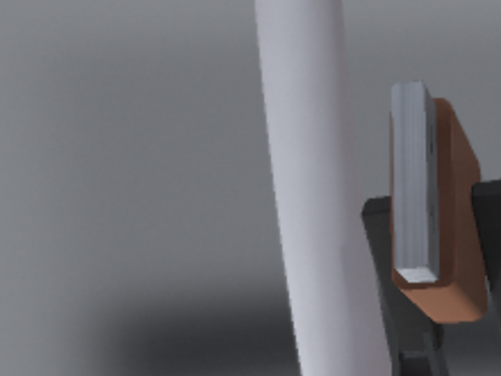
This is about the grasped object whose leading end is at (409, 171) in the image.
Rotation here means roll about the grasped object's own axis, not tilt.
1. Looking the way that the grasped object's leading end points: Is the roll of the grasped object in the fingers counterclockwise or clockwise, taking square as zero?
Counterclockwise
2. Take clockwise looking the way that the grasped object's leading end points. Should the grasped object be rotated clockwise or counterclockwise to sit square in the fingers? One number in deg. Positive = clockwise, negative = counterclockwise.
3
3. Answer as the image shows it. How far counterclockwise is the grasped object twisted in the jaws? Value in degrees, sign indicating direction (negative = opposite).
-3
